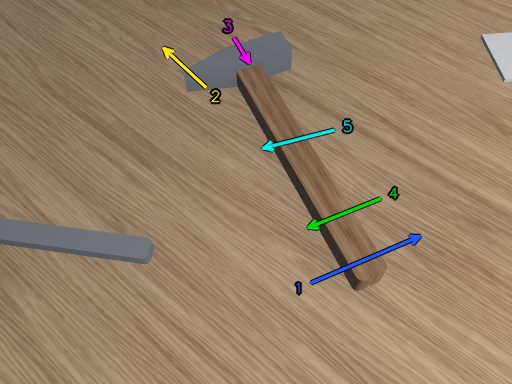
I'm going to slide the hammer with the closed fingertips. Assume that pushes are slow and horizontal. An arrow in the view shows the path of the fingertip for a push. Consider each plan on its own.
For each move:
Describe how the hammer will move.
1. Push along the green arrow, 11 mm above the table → It slides, and turns clockwise by about 15° (seen from above).
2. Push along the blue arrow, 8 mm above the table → It slides, and turns counterclockwise by about 20° (seen from above).
